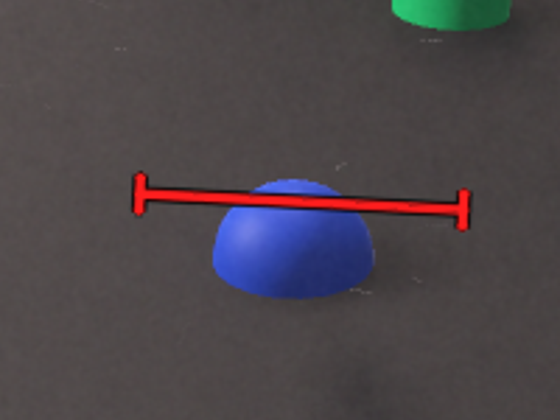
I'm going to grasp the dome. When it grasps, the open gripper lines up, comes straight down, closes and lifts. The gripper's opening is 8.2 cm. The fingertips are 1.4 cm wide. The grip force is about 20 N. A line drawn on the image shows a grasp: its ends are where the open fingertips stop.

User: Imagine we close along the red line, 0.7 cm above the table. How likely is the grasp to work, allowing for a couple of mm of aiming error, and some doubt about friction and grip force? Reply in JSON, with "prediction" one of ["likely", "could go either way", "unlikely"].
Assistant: {"prediction": "unlikely"}
